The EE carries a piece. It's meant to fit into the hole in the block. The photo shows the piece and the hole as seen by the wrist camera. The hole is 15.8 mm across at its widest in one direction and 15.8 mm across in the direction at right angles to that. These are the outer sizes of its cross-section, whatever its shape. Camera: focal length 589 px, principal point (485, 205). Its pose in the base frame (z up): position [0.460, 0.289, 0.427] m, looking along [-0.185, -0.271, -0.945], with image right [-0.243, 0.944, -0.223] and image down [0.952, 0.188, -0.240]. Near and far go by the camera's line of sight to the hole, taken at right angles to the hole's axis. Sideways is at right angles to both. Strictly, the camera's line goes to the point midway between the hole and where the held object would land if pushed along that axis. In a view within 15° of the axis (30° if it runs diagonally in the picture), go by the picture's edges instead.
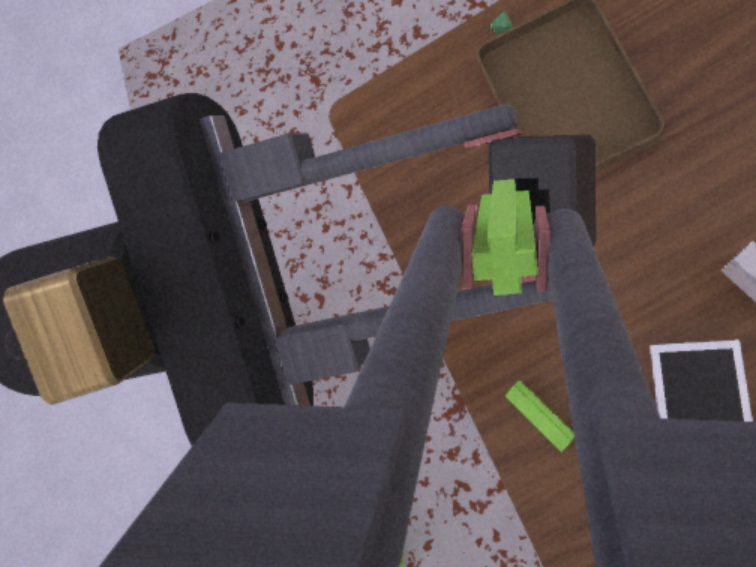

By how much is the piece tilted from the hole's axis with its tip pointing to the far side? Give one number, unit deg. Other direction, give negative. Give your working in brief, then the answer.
Tip at (506, 202)
50 mm back along its center line: (504, 263)
If it were straight, that would be at (445, 230)
The difference has a component of 35.2 px to the near side
At about 4.17 px/mm, that's 35.2 / 4.17 = 8.4 mm
Its tail end leans asin(8.4 / 50) = 10° that way, so its tip points to the far side
So: 10
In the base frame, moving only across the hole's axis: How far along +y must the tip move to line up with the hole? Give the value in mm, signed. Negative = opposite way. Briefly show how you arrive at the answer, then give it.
Move toward the bottom of the picture ≈ 2.7 mm, along [0.75, 0.59, -0.30]
Move to the far side ≈ 1.4 mm, along [0.55, -0.81, -0.23]
y: 2.7 × 0.59 + 1.4 × -0.81 = 0.5 mm
So: 0.5
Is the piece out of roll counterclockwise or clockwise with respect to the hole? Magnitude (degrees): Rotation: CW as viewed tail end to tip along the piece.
3 degrees counterclockwise
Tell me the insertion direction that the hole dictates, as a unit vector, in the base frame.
[-0.37, 0.01, -0.93]
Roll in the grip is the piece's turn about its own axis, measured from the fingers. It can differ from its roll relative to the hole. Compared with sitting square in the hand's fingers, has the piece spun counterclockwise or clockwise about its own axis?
counterclockwise
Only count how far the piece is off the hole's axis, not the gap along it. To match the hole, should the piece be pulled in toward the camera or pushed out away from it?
Pushed out
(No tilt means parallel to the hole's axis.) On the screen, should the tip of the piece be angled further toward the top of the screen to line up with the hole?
No
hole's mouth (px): (526, 201)
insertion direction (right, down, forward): [0.31, -0.13, 0.94]
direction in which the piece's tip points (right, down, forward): [0.04, -0.28, 0.96]
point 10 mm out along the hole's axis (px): (519, 204)
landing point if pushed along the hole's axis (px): (526, 192)
